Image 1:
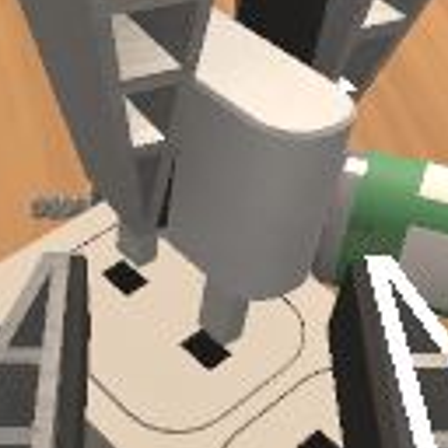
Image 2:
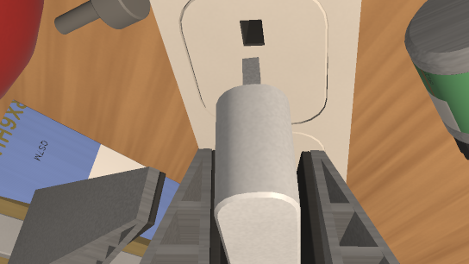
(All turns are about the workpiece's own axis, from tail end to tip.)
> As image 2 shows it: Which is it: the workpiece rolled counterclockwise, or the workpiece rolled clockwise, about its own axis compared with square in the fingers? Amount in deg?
Counterclockwise, 9 deg
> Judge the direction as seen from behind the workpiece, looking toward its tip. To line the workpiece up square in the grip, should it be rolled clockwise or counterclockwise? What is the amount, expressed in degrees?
Clockwise, 9 deg
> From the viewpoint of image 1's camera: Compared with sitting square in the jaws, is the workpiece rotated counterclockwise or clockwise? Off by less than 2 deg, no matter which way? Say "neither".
Counterclockwise
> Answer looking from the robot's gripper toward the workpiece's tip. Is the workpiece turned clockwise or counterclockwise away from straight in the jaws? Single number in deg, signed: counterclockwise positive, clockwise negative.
9
